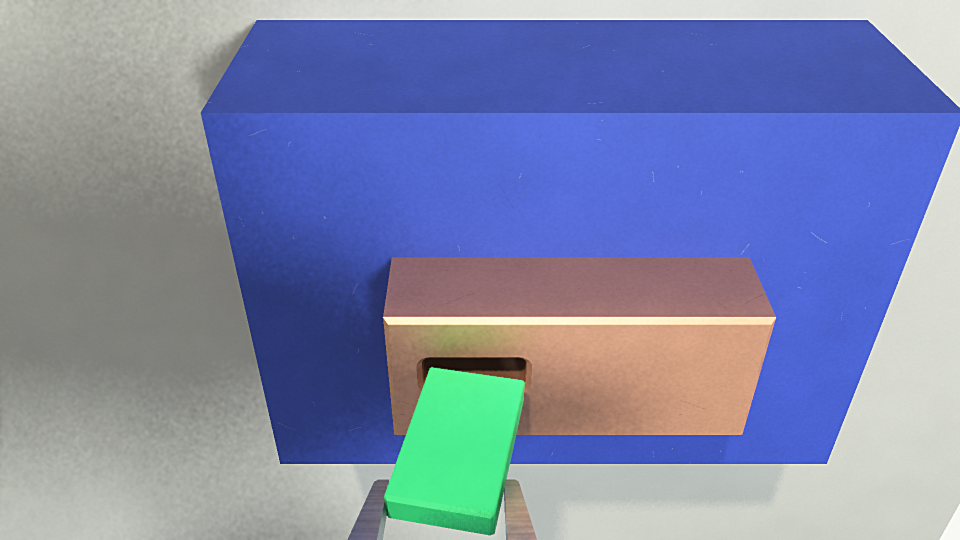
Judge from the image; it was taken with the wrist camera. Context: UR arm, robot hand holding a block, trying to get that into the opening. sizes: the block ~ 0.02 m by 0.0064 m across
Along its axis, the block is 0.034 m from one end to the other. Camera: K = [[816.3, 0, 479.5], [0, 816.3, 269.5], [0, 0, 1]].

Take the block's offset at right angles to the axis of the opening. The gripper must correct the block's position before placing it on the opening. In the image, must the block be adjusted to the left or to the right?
To the left

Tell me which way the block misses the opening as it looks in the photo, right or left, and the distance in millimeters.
Right, 0.6 millimeters

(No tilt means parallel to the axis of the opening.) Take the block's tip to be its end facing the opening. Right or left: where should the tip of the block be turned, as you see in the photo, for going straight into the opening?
left

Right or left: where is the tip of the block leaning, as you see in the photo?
right

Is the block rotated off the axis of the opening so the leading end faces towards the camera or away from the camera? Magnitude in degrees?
0°

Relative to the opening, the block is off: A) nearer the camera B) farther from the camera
A

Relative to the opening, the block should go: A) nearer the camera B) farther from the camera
B

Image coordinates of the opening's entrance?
(474,375)

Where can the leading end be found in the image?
(477,382)

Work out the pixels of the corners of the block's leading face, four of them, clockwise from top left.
(433,367), (521,380), (520,397), (434,384)

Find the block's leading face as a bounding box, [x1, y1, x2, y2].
[433, 367, 521, 397]

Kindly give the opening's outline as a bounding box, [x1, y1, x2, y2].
[421, 360, 527, 390]

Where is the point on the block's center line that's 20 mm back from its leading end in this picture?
(456,456)

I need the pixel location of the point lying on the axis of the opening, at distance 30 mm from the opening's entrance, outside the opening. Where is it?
(473,491)

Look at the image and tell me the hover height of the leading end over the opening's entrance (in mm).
4.0 mm

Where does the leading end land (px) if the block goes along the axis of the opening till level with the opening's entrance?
(477,368)

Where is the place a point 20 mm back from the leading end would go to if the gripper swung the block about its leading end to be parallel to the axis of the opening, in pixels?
(477,458)
